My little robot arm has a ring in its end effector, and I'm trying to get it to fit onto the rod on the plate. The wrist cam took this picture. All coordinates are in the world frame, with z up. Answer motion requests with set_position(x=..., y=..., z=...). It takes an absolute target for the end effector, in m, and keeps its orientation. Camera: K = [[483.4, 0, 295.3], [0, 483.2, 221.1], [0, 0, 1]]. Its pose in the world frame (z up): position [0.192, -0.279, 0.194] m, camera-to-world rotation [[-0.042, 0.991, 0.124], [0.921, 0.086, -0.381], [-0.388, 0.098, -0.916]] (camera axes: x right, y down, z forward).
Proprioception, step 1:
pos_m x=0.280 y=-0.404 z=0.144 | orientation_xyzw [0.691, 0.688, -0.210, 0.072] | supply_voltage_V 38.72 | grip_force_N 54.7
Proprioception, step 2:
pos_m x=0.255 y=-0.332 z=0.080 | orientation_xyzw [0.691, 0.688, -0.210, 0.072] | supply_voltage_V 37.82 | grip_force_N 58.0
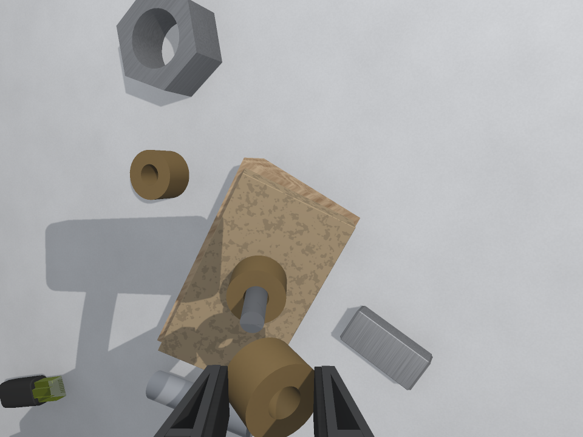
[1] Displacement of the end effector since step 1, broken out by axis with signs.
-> x=-0.025 y=0.072 z=-0.064

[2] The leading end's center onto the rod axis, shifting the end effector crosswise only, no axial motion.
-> set_position(x=0.255, y=-0.336, z=0.082)
